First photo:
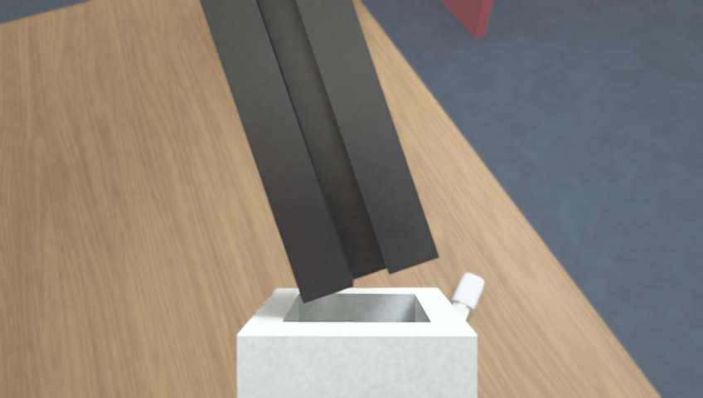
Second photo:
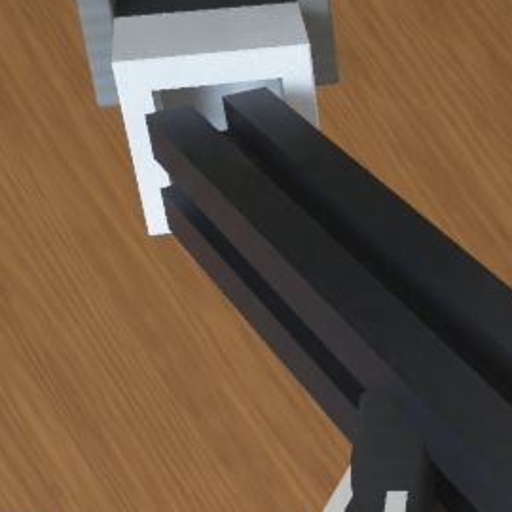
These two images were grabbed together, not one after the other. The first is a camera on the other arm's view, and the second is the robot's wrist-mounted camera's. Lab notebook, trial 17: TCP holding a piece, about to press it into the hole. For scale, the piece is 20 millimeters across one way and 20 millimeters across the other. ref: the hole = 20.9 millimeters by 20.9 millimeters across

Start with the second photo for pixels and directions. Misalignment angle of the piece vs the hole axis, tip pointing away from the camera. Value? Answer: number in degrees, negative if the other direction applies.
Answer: 1
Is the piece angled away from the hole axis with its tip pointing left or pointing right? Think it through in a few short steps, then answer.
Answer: Tip at (216, 158)
50 mm back along its center line: (352, 292)
If it were straight, that would be at (233, 320)
The difference has a component of 122.6 px right
At about 7.63 px/mm, that's 122.6 / 7.63 = 16.1 mm
Its rear end leans asin(16.1 / 50) = 19° that way, so its tip points left
So: left
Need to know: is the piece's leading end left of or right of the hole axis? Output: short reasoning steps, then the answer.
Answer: Tip at (216, 158), hole at (227, 143)
Gap along the axis ≈ 5.8 mm
Pushed straight in, it lands at (214, 143)
Its miss has a component of 12.4 px left
Scale that way ≈ 6.18 px/mm
Offset = 12.4 / 6.18 = 2.0 mm
So: left
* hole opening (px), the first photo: (357, 306)
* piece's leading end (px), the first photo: (369, 269)
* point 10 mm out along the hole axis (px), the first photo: (356, 243)
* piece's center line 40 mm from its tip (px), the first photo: (287, 29)
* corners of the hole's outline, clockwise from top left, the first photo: (298, 293), (415, 293), (432, 322), (281, 322)
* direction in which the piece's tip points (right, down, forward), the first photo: [0.32, 0.95, 0.01]
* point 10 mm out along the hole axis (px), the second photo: (230, 169)
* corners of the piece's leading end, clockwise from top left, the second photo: (144, 114), (265, 86), (281, 197), (168, 228)
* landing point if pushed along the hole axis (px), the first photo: (369, 306)
